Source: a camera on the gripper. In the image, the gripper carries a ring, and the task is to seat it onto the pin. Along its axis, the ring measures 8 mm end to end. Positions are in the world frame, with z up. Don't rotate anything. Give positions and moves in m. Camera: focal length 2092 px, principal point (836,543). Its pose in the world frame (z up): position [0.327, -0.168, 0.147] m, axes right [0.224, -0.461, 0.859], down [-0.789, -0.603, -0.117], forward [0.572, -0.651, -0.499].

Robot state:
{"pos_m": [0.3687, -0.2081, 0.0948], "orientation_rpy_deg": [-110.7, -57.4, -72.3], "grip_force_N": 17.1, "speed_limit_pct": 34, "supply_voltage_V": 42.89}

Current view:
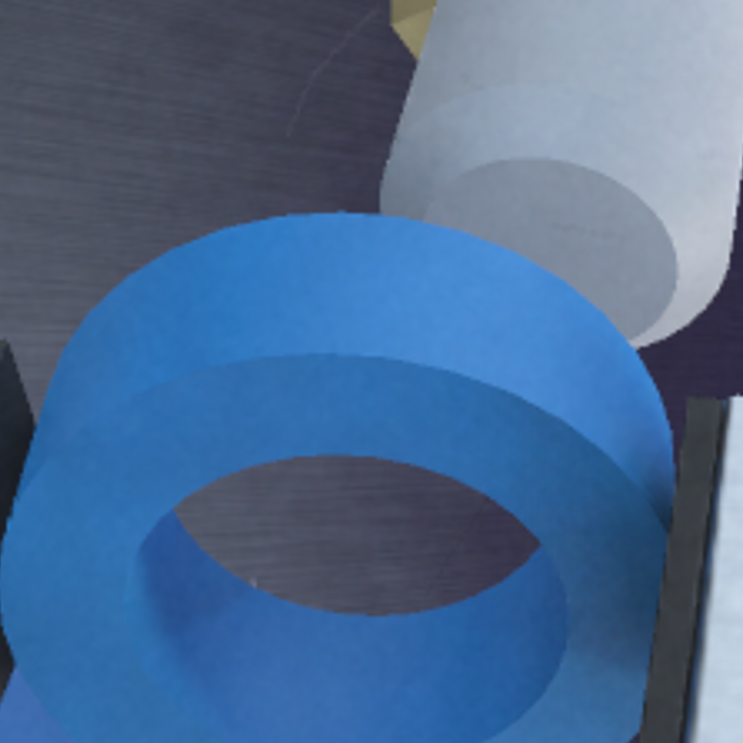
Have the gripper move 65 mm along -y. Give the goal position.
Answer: [0.3687, -0.2731, 0.0948]
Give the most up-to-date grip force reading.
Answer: 17.1 N
